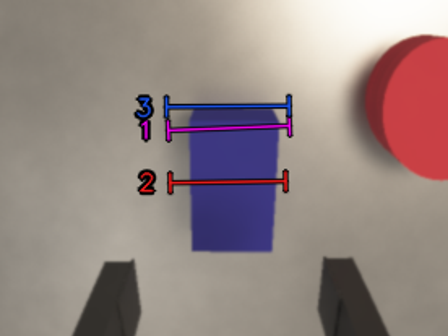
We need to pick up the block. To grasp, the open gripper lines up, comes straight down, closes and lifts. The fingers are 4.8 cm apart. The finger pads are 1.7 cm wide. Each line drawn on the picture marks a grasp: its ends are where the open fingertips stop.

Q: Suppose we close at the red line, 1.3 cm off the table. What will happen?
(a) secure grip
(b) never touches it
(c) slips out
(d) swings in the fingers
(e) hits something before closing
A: a
